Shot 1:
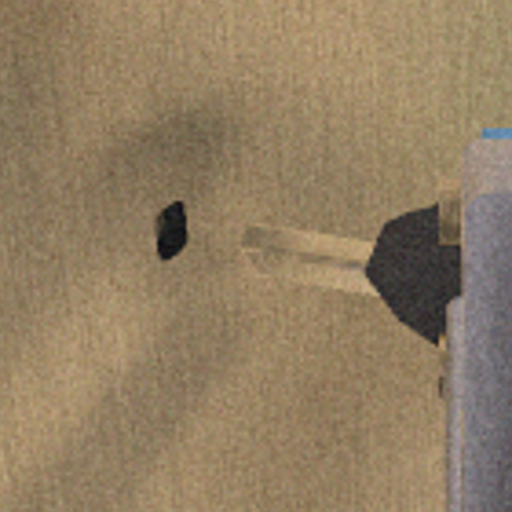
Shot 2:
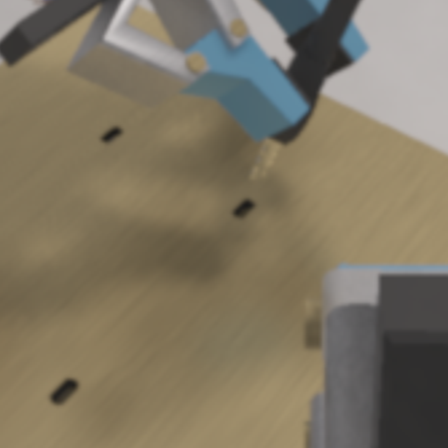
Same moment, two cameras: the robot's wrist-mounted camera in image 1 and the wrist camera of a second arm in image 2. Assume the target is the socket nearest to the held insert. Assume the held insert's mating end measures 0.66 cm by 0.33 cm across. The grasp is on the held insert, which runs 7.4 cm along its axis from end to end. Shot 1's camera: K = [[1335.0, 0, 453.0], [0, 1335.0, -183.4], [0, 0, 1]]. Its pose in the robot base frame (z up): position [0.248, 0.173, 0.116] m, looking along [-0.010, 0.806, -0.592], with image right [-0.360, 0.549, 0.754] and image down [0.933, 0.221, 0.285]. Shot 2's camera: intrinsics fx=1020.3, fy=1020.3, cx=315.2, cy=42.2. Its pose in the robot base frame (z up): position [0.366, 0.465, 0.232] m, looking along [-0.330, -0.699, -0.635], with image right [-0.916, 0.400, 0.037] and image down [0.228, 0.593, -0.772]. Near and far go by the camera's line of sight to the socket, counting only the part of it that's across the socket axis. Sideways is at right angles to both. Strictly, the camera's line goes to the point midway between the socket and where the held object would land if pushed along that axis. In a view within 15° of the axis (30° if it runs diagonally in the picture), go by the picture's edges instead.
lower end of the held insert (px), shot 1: [257, 248]
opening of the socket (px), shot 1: [171, 231]
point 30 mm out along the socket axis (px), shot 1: [362, 373]
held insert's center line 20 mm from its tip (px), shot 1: [419, 277]
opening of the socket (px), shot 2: [243, 208]
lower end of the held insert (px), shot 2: [257, 173]
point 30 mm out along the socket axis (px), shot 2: [242, 130]
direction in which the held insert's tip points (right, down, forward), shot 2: [-0.37, 0.74, 0.56]
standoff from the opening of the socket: 12 mm
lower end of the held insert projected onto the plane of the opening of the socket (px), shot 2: [257, 203]
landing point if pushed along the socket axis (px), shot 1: [183, 196]
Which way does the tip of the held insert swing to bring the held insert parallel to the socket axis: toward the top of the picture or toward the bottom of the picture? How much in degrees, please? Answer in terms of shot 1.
up, 19.5 degrees
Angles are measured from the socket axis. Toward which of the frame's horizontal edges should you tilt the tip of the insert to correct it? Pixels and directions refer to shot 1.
Toward the top edge
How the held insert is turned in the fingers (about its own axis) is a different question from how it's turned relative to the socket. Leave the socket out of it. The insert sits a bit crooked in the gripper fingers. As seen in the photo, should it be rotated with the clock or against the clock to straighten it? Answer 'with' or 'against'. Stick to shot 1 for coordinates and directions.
with
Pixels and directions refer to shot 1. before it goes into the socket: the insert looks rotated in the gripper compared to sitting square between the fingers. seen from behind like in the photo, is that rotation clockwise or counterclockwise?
counterclockwise
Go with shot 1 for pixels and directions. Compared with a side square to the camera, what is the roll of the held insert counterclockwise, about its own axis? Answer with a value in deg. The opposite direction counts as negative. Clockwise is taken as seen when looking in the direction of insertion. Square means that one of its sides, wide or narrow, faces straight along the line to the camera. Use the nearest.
-24.1
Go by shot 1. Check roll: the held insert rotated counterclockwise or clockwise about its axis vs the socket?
counterclockwise
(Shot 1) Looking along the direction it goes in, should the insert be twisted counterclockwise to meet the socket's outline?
No.
